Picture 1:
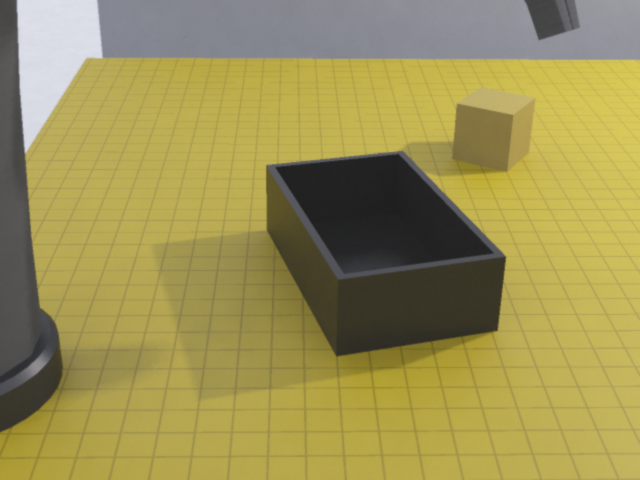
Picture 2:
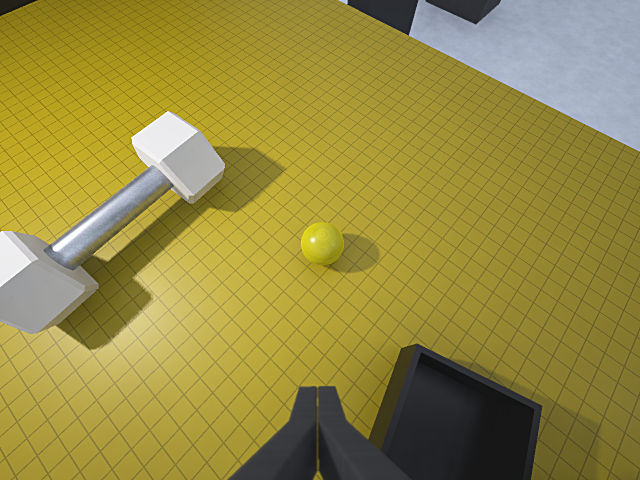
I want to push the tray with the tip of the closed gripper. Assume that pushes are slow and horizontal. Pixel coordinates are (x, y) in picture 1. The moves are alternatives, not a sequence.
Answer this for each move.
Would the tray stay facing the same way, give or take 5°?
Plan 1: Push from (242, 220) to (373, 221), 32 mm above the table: Yes
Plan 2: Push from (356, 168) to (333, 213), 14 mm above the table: No
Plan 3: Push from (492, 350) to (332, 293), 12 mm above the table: No
